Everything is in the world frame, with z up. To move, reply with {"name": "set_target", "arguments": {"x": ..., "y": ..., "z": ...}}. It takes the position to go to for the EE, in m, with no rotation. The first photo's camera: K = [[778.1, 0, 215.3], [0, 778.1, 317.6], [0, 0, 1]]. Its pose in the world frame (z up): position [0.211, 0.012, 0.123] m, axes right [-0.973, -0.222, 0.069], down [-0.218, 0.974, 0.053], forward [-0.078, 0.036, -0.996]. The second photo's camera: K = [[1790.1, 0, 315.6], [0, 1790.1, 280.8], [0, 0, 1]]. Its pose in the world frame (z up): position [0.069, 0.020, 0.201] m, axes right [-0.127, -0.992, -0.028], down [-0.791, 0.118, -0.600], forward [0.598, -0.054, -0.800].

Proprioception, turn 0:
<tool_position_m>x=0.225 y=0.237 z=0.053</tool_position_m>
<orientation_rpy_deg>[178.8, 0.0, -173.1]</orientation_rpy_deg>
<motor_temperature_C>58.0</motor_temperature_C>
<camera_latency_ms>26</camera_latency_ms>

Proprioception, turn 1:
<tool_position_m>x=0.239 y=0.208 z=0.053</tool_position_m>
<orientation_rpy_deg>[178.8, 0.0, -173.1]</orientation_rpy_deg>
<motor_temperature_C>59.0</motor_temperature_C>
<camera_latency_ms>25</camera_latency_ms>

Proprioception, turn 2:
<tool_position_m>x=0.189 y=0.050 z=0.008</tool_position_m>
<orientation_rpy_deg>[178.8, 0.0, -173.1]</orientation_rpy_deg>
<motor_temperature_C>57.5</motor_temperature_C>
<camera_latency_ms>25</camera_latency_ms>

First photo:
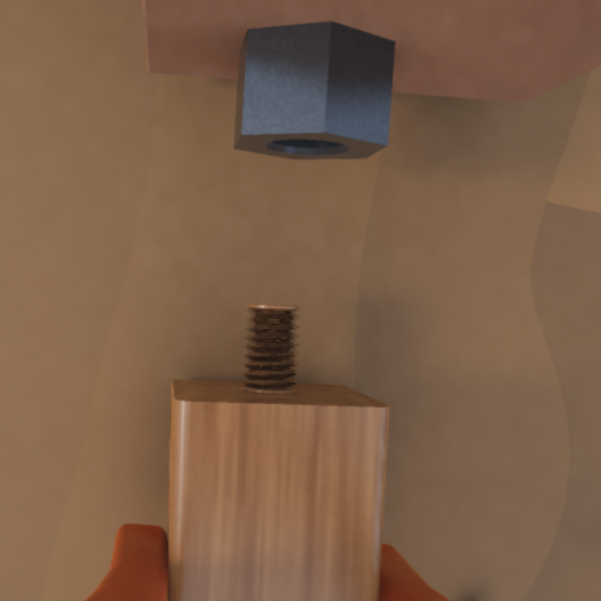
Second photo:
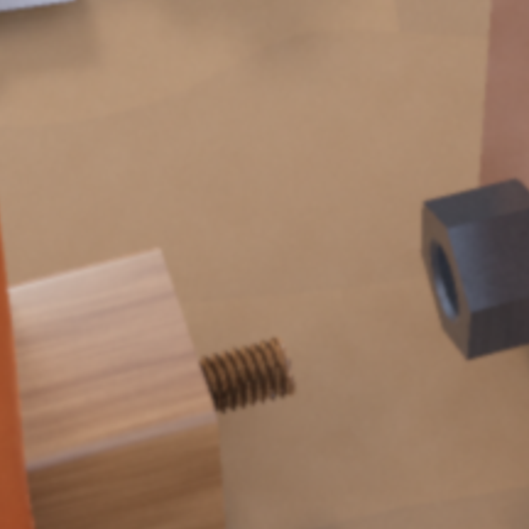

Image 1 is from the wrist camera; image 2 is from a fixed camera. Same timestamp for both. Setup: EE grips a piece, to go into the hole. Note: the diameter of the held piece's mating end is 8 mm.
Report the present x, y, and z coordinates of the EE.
x=0.189 y=0.050 z=0.008

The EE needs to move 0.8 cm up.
{"name": "set_target", "arguments": {"x": 0.189, "y": 0.050, "z": 0.016}}
